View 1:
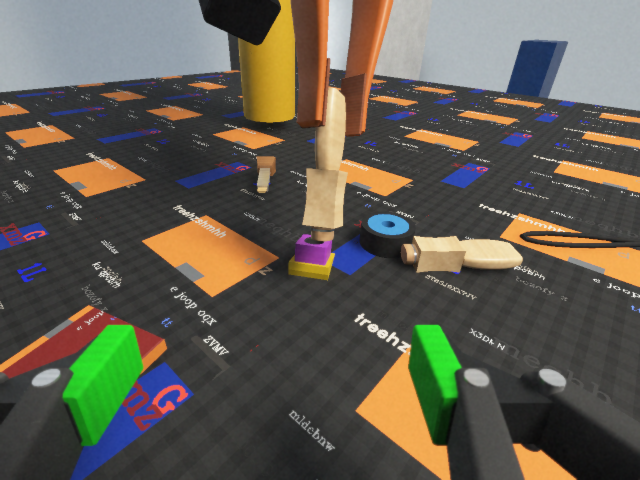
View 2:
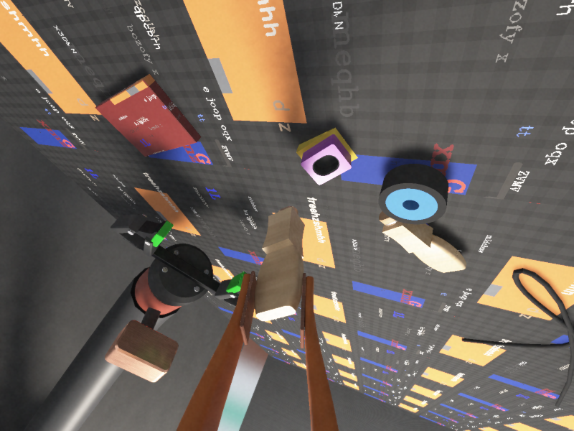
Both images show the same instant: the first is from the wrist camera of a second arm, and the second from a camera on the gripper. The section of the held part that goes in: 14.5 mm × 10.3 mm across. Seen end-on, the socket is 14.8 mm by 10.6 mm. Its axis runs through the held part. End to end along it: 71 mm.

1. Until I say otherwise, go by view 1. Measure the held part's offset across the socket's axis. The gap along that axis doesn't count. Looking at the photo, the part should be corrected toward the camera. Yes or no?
No
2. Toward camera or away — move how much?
36.5 mm away from the camera.
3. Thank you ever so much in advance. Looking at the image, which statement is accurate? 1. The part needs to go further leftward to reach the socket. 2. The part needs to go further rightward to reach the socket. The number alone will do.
1
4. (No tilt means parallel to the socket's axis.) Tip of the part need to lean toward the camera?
No
